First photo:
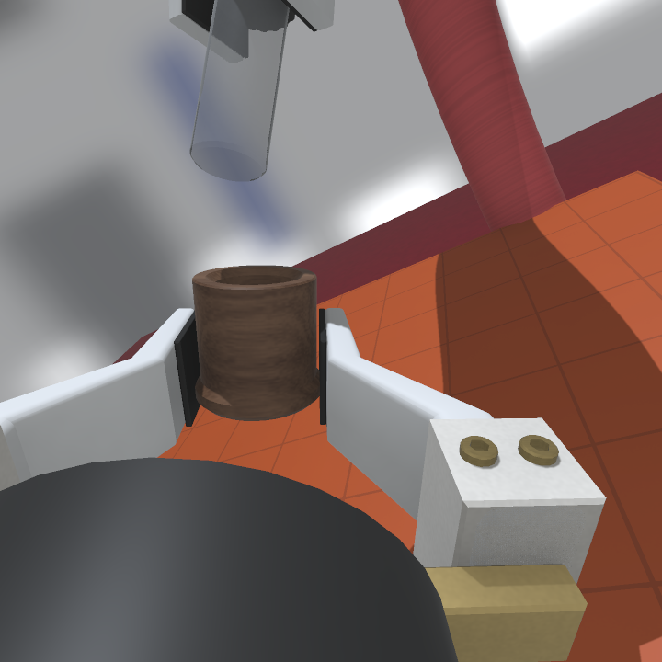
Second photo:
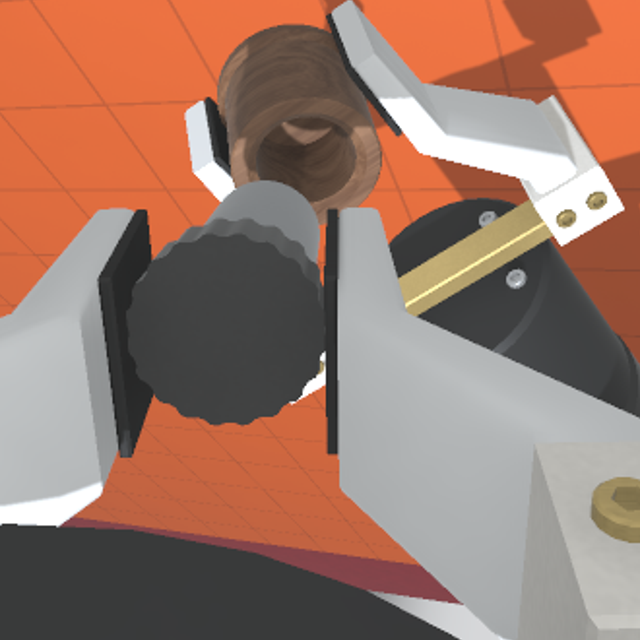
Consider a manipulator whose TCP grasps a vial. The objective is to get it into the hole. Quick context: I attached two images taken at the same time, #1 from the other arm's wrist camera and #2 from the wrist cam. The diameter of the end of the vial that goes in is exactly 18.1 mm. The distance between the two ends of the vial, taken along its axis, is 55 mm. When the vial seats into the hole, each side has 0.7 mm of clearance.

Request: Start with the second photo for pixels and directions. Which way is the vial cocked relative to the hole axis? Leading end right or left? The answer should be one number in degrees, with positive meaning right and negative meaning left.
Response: 5
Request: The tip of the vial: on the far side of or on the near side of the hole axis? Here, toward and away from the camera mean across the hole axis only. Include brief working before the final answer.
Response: The second photo: leading end at (266, 233), hole at (307, 166)
The first photo: leading end at (228, 165), hole at (255, 274)
Let g be the gap along the axis, d the offset away from the second photo's camera, and s the offset to the right in the second photo
s ≈ -9.3 mm
In the second photo it looks 9.6 mm out along the axis: 0.54 g + 0.84 d + 0.04 s = 9.6
In the first photo it looks 26.0 mm out along the axis: 0.98 g - 0.15 d - 0.1 s = 26.0
Solving: g = 24.9 mm, d = -4.2 mm
Answer: Near side
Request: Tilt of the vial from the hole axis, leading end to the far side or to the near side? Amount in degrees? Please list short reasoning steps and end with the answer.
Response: Leading end at (266, 233)
50 mm back along its center line: (231, 319)
If it were straight, that would be at (296, 464)
The difference has a component of 123.7 px to the near side
At about 5.79 px/mm, that's 123.7 / 5.79 = 21.4 mm
Its back end leans asin(21.4 / 50) = 25° that way, so its leading end points to the far side
Answer: 25 deg to the far side
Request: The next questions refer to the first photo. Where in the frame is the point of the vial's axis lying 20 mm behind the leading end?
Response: (240, 88)
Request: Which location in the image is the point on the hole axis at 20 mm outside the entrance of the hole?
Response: (251, 187)
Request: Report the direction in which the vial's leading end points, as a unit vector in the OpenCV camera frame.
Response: [-0.11, 0.99, -0.13]
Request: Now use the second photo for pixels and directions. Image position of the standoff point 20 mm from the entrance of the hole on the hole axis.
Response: (320, 226)
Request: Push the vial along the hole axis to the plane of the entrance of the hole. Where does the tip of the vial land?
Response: (256, 155)
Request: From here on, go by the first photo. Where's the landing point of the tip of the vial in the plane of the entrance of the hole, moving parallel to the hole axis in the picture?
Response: (234, 269)
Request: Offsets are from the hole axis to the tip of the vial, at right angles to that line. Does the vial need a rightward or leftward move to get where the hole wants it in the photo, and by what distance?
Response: Rightward, 5.1 mm
